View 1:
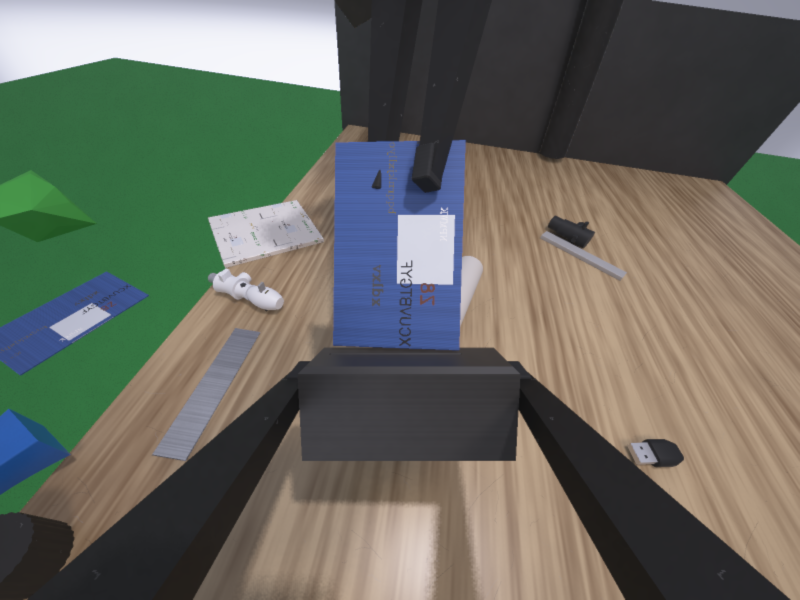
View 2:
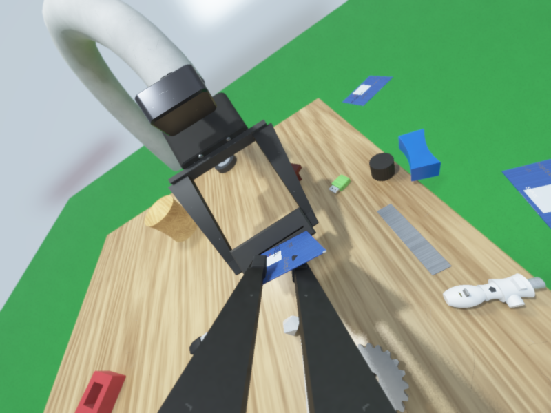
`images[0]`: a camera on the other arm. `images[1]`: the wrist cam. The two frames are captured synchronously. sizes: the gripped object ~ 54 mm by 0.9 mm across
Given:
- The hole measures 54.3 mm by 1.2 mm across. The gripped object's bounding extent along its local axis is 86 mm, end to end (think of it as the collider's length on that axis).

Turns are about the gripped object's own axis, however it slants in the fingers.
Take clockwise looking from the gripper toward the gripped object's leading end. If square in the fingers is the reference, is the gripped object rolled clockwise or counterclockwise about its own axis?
counterclockwise
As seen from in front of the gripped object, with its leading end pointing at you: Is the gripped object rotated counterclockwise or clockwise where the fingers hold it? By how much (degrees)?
clockwise, 28 deg
